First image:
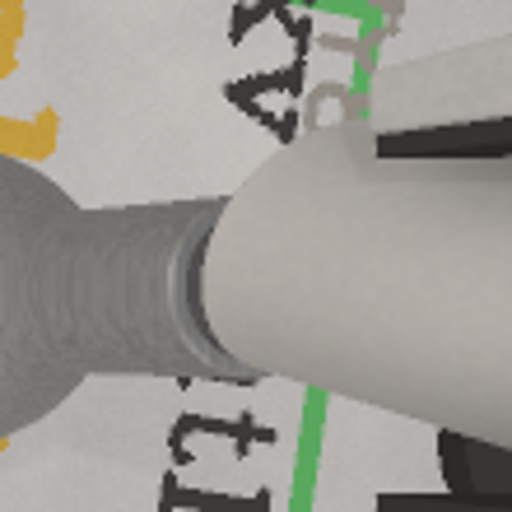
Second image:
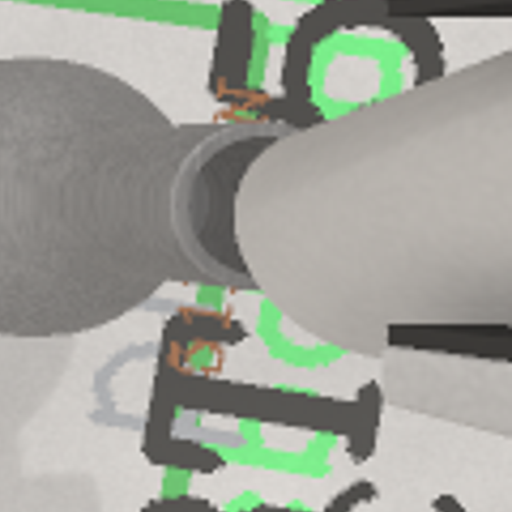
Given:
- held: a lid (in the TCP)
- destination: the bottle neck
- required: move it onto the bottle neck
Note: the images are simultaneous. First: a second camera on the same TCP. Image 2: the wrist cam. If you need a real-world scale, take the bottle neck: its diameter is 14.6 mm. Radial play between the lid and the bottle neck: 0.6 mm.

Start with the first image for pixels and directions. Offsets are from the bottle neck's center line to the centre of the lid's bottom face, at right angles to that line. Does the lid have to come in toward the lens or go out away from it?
out
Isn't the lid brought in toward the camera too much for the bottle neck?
Yes
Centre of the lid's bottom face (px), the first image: [321, 248]
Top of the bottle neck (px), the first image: [255, 286]
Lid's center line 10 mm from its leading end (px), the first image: [475, 283]
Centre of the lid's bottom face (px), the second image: [362, 240]
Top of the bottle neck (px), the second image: [263, 206]
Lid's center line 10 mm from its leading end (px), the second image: [481, 209]
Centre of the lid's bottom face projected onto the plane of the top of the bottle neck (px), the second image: [291, 236]
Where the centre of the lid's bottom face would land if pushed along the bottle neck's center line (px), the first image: [229, 253]
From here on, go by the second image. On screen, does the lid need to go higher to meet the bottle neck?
Yes
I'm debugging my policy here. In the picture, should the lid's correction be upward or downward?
Upward
